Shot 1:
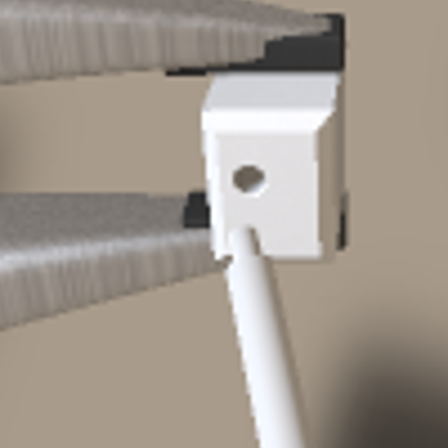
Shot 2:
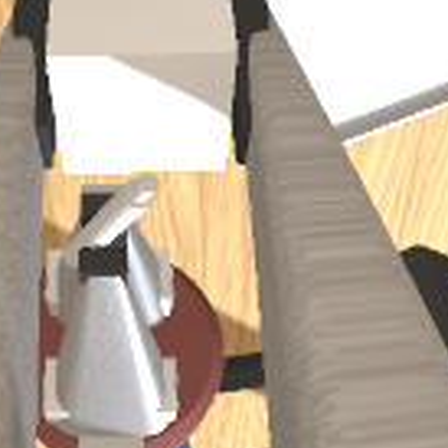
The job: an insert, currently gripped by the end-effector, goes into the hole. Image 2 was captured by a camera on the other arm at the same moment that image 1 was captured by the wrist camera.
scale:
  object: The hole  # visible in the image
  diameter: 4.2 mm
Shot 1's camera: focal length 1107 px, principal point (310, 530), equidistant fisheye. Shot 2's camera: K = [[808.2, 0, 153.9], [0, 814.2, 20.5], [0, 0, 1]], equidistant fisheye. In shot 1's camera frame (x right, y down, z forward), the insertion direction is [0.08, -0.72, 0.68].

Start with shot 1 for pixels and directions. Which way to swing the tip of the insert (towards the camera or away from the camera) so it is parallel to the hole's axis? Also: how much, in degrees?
Away, 13°

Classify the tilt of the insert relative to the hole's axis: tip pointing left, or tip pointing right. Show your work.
Tip at (242, 234)
20 mm back along its center line: (269, 361)
If it were straight, that would be at (219, 327)
The difference has a component of 57.3 px right
At about 8.8 px/mm, that's 57.3 / 8.8 = 6.5 mm
Its back end leans asin(6.5 / 20) = 19° that way, so its tip points left
Answer: Left

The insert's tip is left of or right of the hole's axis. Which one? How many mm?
Right, 0.9 mm

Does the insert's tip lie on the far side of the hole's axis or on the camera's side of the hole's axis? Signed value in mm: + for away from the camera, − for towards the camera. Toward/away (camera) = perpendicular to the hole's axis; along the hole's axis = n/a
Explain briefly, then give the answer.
Shot 1: tip at (242, 234), hole at (249, 180)
Shot 2: tip at (149, 182), hole at (159, 145)
Let g be the gap along the axis, d the offset away from shot 1's camera, and s the offset to the right in shot 1
s ≈ 0.9 mm
In shot 1 it looks 6.9 mm out along the axis: 0.49 g + 0.87 d - 0.01 s = 6.9
In shot 2 it looks -1.7 mm across the axis (right is positive): -0.95 d - 0.31 s = -1.7
Solving: g = 11.4 mm, d = 1.5 mm
Answer: 1.5
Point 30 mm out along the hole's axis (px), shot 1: (216, 308)
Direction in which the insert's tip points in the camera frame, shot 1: [-0.19, -0.88, 0.44]
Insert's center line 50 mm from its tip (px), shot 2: (84, 246)
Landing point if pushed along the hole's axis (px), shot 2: (148, 143)
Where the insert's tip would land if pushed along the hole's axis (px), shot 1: (253, 191)
